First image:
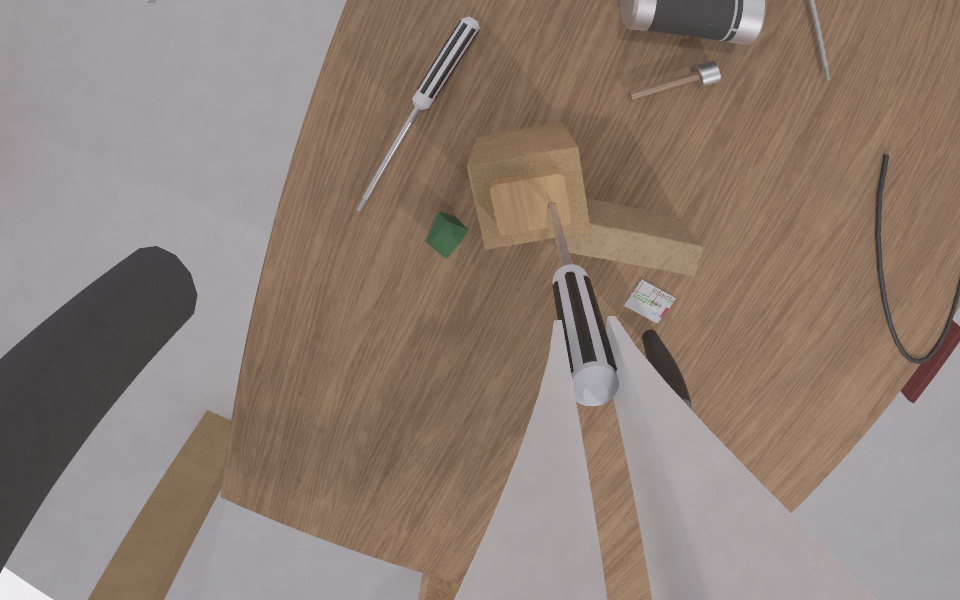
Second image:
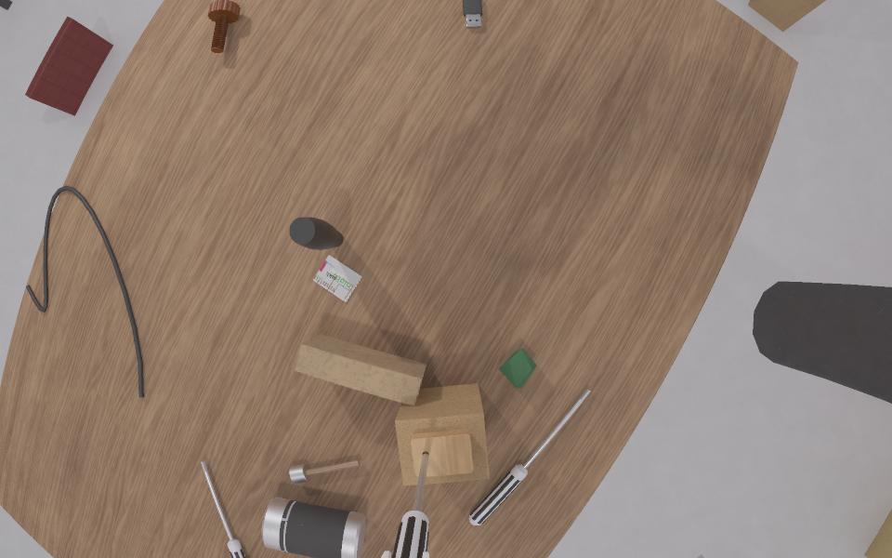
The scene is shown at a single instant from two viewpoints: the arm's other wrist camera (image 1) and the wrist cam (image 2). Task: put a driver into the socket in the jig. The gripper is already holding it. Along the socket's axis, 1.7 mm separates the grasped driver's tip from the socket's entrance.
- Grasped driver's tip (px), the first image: x=552, y=206
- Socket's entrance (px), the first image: x=552, y=206
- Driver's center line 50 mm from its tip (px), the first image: x=561, y=244
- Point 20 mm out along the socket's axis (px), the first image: x=555, y=219
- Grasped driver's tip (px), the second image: x=425, y=456
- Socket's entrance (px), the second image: x=425, y=454
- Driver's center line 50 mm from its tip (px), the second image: x=420, y=490
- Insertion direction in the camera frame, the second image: [0.03, -0.01, 1.00]
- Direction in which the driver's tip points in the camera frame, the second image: [0.03, -0.01, 1.00]
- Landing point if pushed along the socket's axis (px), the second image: x=425, y=455
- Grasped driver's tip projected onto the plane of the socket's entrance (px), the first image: x=551, y=205

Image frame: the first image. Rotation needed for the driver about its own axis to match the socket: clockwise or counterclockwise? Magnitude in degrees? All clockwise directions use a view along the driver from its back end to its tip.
Hard to tell from this view: somewhere between 9.0° clockwise and 20.0° counterclockwise. A closer look or another angle would help.

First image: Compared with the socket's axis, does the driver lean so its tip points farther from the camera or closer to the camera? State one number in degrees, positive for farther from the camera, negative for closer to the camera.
0.0

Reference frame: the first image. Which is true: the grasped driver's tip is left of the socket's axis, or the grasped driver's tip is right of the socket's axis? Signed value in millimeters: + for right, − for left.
0.0
